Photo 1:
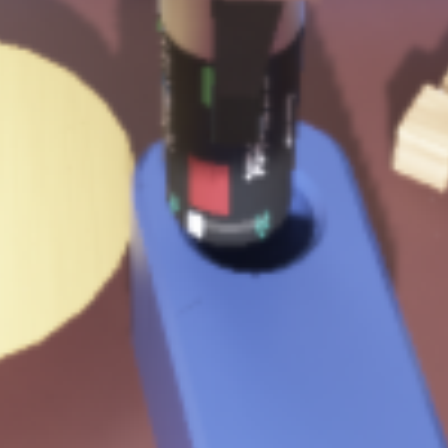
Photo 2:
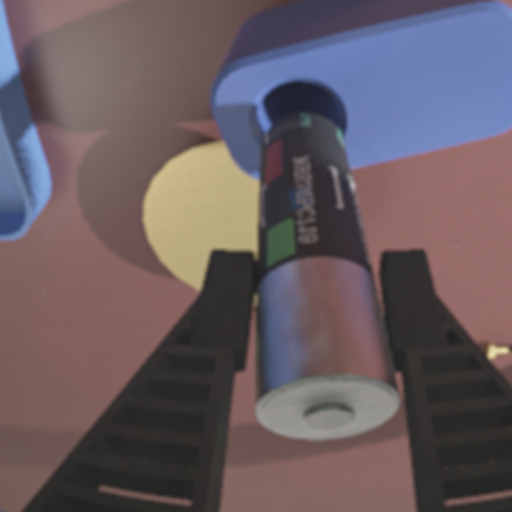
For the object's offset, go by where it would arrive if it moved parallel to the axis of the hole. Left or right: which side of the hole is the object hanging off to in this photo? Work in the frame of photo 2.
right
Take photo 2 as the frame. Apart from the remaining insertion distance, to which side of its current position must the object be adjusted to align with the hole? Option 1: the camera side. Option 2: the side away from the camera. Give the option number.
1
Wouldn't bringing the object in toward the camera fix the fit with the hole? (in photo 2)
Yes
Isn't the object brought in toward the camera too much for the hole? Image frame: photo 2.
No
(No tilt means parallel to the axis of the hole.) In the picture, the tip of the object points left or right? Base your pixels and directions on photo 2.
left
